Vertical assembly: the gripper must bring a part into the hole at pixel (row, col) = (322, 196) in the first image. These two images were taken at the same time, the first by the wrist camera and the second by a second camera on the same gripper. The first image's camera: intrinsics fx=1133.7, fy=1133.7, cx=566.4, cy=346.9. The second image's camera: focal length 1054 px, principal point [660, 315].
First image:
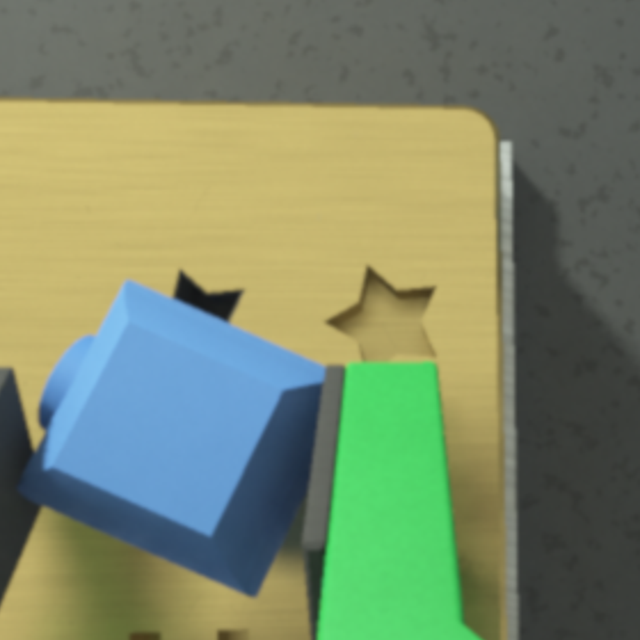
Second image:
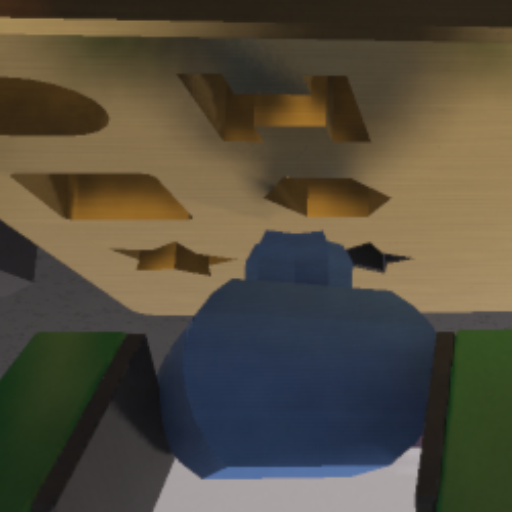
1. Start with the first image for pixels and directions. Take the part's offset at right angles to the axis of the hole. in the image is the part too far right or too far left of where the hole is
too far right

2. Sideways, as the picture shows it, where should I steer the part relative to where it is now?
Further left

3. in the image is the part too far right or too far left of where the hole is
too far right

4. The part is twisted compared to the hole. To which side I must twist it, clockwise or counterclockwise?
Counterclockwise

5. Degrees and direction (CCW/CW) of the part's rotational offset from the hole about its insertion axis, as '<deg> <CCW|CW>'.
25 CW

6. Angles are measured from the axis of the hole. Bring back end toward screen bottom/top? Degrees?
Toward screen bottom, 2°

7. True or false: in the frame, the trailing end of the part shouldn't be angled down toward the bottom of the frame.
False

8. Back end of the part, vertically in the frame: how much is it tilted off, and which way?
2°, up

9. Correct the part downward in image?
No

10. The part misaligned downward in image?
Yes

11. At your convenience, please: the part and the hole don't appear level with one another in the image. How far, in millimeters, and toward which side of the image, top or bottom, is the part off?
Toward the bottom, 16.9 mm
